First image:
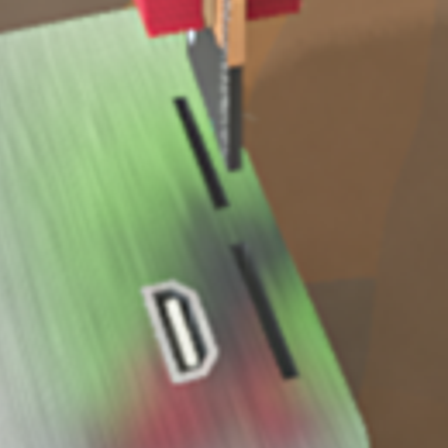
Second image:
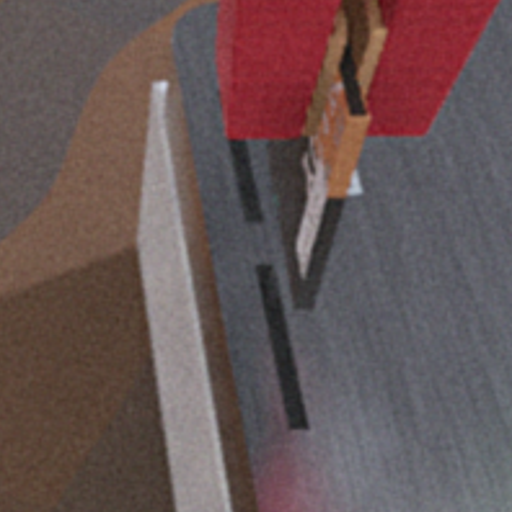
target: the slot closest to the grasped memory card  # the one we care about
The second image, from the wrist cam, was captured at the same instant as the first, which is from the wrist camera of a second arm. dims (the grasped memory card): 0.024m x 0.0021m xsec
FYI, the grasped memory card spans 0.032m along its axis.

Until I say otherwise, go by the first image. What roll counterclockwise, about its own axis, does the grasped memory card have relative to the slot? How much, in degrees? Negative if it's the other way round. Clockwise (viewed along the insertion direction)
-2.5
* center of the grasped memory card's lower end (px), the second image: (287, 227)
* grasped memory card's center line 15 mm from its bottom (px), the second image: (308, 142)
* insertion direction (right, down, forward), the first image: [-0.01, 0.74, 0.68]
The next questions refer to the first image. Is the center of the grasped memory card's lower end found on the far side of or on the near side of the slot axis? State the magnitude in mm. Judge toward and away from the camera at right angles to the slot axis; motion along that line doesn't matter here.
near side, 7 mm
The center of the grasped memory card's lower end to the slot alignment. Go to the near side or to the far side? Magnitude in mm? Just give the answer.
far side, 7 mm
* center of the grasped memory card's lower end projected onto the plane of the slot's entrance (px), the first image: (213, 182)
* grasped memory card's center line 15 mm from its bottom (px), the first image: (213, 35)
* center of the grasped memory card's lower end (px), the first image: (213, 112)
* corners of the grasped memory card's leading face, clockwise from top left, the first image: (186, 58), (200, 55), (242, 171), (227, 174)
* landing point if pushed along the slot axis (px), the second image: (270, 298)
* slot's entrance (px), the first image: (200, 150)
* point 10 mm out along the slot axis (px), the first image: (199, 104)
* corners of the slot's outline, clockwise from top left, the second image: (254, 264), (273, 263), (310, 429), (288, 430)
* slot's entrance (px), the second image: (280, 343)
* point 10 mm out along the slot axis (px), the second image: (293, 297)
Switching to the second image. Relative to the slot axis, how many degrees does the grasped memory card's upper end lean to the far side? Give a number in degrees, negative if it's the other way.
0.0
